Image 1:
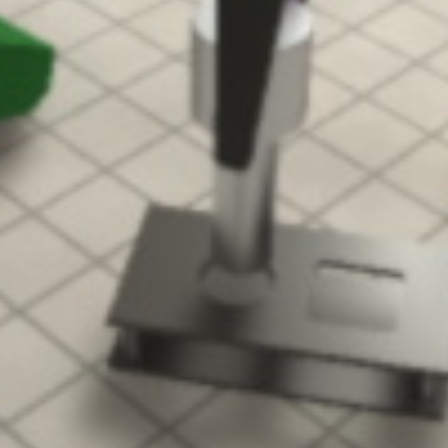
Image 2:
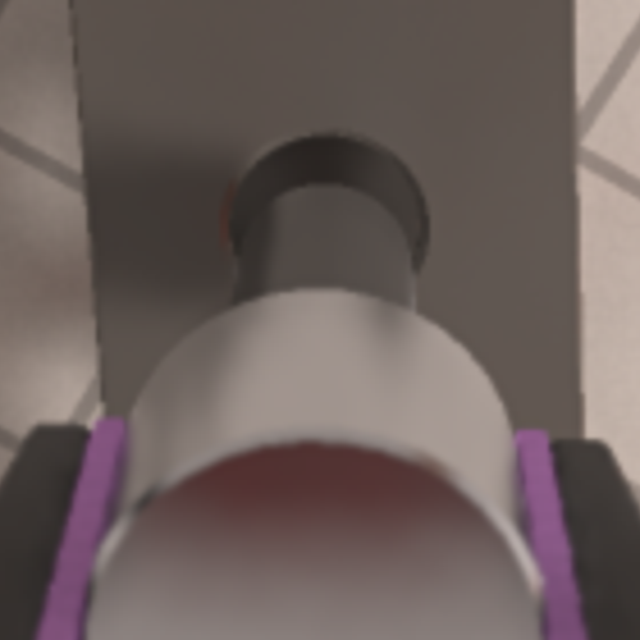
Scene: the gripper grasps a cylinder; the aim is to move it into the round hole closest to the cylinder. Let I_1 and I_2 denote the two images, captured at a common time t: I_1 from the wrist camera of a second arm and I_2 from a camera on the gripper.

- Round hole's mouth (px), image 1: (236, 277)
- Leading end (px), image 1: (241, 254)
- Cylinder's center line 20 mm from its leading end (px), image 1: (244, 188)
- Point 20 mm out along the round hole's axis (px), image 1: (239, 214)
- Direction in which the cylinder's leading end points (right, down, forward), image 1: [-0.04, 0.78, 0.63]
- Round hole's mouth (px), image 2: (324, 230)
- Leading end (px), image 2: (324, 267)
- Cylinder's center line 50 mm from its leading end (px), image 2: (317, 526)
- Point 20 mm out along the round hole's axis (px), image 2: (321, 307)
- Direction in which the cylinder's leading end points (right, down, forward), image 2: [-0.01, -0.24, 0.97]
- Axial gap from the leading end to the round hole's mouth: 7.6 mm
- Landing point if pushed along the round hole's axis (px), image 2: (325, 240)
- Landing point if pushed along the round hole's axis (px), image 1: (240, 277)

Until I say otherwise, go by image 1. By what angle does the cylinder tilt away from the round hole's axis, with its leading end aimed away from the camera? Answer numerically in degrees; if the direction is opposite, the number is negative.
0
